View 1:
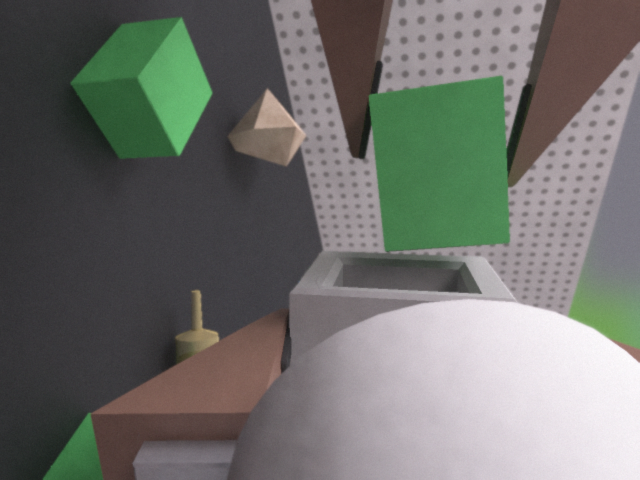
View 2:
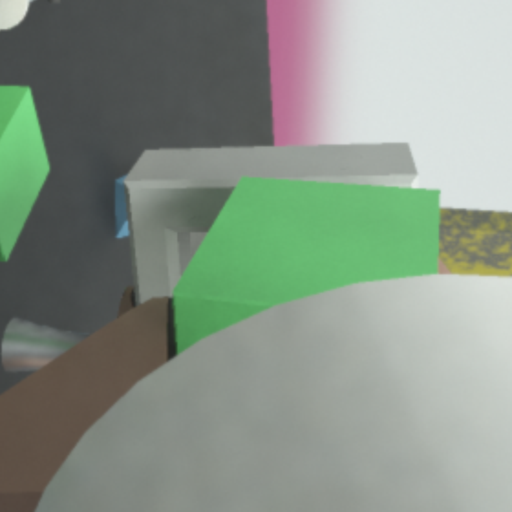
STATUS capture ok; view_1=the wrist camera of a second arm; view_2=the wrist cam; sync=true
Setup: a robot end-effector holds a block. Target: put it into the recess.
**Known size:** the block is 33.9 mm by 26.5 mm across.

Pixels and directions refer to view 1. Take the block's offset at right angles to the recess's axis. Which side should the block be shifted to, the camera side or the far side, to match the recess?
The camera side, 15.1 mm.
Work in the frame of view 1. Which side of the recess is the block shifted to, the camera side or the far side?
The far side, 15.1 mm.
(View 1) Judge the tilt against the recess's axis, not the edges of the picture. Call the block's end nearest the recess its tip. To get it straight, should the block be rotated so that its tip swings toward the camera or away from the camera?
Toward the camera
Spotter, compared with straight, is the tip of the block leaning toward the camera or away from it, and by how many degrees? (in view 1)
Away from the camera, 3°
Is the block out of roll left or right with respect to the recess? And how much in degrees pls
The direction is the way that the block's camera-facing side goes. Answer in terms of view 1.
Left, 3°
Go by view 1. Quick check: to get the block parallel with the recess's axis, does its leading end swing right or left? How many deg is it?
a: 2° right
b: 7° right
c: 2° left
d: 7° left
d
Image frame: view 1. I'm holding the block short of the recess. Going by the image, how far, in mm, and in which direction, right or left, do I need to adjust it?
12.1 mm, left
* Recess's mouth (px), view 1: (400, 272)
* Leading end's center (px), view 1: (443, 236)
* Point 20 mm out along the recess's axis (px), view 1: (402, 202)
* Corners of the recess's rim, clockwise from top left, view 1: (343, 258), (458, 263), (472, 291), (330, 284)
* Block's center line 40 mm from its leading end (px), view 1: (433, 101)
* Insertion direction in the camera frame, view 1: [0.00, 0.98, 0.20]
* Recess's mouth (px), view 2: (270, 303)
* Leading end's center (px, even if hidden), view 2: (336, 250)
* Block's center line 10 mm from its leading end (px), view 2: (329, 276)
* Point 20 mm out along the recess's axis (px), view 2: (263, 355)
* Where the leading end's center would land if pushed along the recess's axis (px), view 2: (336, 233)
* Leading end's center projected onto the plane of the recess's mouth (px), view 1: (442, 262)
